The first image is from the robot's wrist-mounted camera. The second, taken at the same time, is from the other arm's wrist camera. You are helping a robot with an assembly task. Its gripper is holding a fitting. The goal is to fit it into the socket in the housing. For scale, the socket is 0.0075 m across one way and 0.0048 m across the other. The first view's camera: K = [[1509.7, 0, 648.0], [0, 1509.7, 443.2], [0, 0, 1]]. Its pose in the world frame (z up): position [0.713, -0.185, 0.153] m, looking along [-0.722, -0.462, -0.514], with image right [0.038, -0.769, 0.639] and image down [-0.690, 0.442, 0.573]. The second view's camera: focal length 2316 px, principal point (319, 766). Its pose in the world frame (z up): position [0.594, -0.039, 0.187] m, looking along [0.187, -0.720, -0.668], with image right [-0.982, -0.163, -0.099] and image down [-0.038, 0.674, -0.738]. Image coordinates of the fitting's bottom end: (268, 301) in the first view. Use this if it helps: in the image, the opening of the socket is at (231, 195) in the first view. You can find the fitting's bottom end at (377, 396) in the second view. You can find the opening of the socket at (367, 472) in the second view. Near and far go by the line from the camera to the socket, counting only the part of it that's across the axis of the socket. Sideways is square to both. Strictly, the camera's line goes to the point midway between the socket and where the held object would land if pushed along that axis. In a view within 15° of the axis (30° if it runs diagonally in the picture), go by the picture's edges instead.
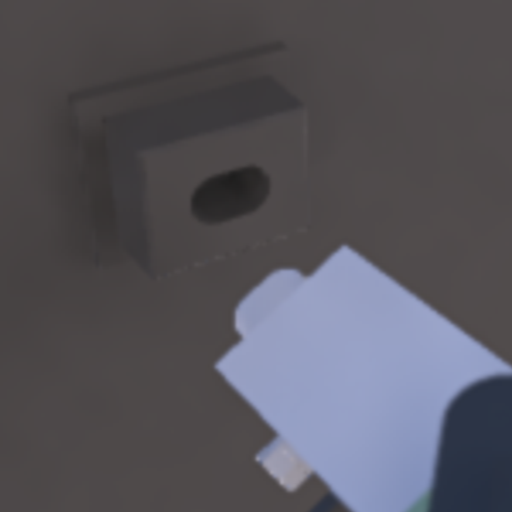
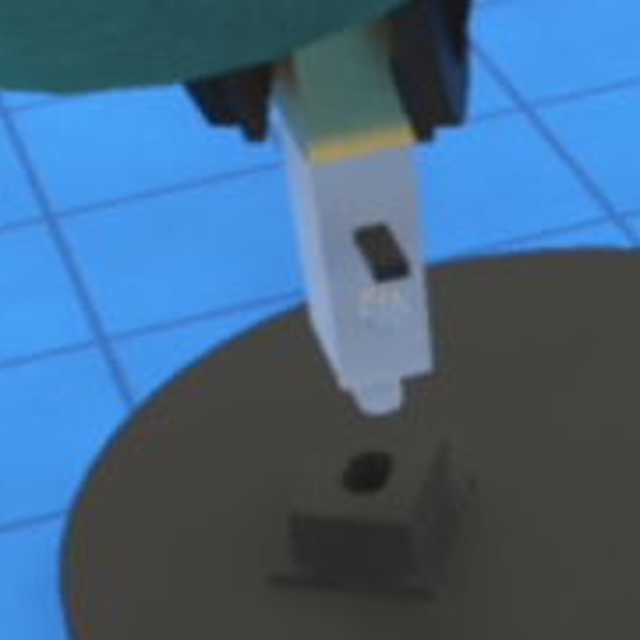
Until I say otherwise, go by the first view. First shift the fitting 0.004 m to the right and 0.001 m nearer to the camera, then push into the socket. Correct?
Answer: No. Tilt the fitting's tail end 3.1 degrees to the left, pivoting on its leading end. Roll it 28.7 degrees clockwise, as seen from its tail end. Then make that move, and guide it straight in.
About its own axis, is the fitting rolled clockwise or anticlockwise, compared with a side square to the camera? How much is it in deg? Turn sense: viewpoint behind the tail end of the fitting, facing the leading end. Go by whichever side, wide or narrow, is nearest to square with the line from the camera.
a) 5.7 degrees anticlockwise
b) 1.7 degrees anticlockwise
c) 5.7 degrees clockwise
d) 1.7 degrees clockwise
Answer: c
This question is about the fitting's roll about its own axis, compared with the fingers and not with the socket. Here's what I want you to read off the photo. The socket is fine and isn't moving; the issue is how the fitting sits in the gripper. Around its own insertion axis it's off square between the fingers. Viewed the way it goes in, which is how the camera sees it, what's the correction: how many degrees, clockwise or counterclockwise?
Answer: 23.9 degrees clockwise
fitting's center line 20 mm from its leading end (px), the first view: (414, 430)
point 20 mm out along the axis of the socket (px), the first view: (358, 320)
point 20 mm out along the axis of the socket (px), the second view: (349, 298)
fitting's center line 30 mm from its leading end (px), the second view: (338, 99)
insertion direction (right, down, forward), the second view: [0.10, 0.74, 0.67]
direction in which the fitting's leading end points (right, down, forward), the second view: [0.13, 0.77, 0.63]
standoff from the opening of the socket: 0.011 m
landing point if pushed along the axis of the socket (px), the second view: (386, 491)
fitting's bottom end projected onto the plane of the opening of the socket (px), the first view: (201, 232)
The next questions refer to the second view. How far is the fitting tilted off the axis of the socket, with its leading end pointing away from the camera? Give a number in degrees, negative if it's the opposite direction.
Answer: -2.8
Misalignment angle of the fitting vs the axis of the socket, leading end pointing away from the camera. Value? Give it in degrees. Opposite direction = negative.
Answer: -2.8
